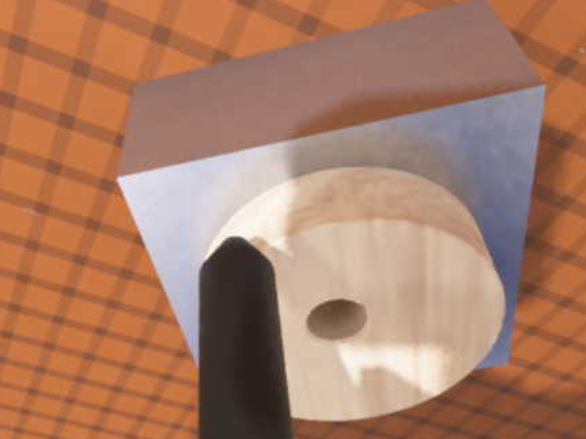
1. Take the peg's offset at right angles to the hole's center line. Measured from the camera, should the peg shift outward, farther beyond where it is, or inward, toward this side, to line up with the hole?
Outward
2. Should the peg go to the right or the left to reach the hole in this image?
The right
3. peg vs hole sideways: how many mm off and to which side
16.4 mm, left
